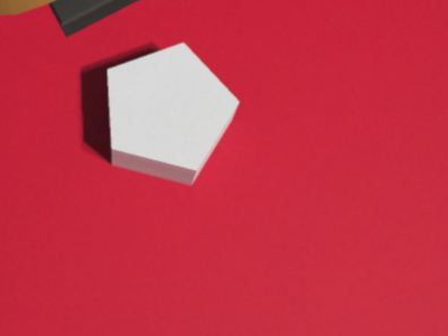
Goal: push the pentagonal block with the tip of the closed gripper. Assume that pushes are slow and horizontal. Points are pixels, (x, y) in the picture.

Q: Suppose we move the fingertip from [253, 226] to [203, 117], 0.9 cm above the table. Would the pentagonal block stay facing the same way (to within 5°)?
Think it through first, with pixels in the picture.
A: In the picture, it goes mostly up.
The center of mass is at [165, 114].
The push's line passes right of the center of mass.
Pushing up, right of the center of mass, turns it counterclockwise.
Answer: No.
